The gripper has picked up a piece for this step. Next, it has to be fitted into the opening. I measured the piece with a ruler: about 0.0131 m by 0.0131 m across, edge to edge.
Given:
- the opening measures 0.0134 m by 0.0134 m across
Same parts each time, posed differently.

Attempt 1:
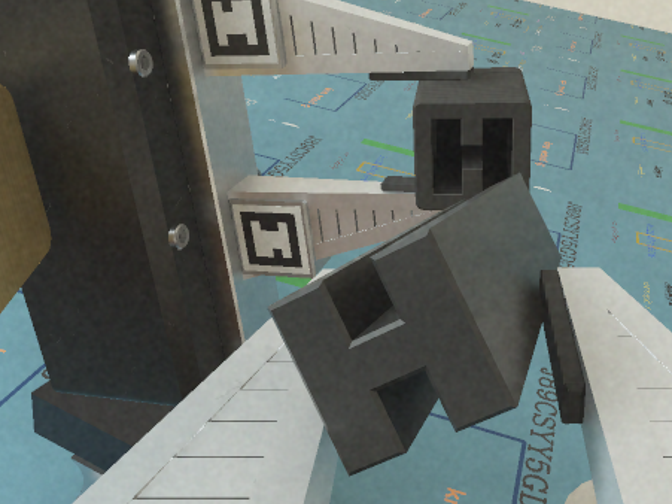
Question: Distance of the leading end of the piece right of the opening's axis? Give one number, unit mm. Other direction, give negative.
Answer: 3.5
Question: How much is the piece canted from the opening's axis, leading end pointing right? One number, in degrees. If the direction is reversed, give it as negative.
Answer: 9
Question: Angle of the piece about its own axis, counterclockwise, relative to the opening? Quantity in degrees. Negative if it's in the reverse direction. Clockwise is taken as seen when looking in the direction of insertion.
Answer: 28
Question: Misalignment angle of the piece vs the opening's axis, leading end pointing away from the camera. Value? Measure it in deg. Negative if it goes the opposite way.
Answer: 18
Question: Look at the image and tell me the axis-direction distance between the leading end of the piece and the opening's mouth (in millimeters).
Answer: 22.6 mm

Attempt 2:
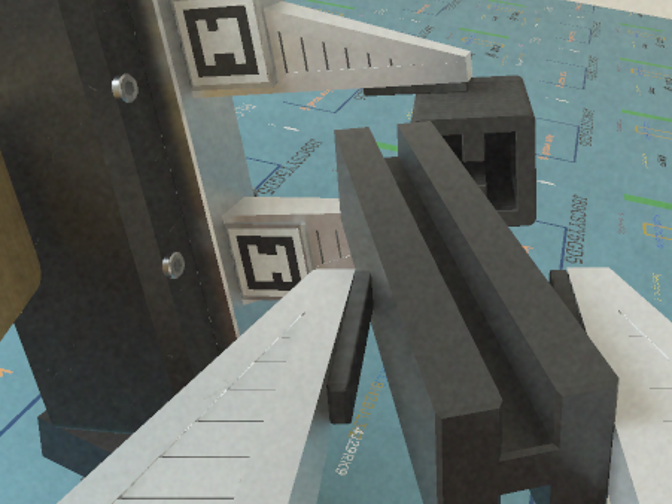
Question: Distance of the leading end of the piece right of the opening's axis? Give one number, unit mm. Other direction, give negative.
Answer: -13.4
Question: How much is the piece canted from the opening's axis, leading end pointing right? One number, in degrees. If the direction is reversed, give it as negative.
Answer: -15
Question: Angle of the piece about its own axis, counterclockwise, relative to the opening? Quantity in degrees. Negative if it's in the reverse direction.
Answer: -2
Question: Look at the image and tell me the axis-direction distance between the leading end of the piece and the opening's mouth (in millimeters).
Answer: 15.6 mm

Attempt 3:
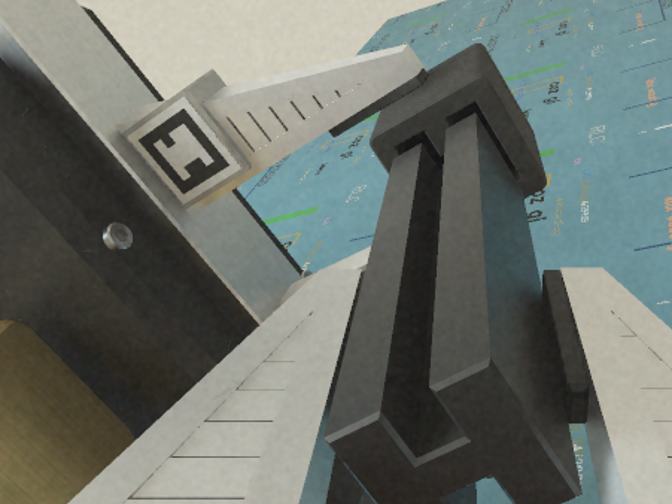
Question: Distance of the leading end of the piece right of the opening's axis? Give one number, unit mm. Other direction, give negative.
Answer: 0.0
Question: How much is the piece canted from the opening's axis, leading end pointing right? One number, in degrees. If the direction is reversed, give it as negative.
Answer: 0
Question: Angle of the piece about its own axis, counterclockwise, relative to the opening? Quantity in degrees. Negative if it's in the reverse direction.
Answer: 0
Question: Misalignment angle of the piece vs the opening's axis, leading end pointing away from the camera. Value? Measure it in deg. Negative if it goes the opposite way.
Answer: 0
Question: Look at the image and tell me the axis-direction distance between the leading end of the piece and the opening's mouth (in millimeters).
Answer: 4.1 mm

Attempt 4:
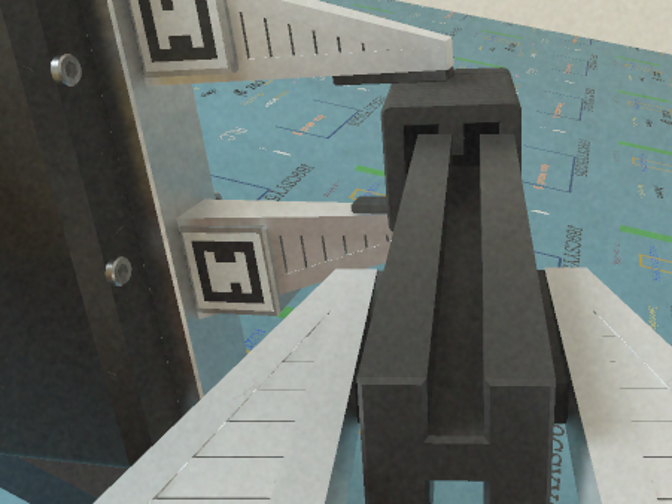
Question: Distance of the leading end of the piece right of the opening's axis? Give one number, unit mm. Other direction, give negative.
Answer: 1.9
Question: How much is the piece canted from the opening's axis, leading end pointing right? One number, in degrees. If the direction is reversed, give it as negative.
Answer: 1
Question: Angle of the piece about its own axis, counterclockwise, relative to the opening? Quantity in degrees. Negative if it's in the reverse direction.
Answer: -1
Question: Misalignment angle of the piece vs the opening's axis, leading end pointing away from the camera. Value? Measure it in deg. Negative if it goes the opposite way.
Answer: 0
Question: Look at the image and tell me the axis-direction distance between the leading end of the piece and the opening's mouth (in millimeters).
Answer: 2.3 mm
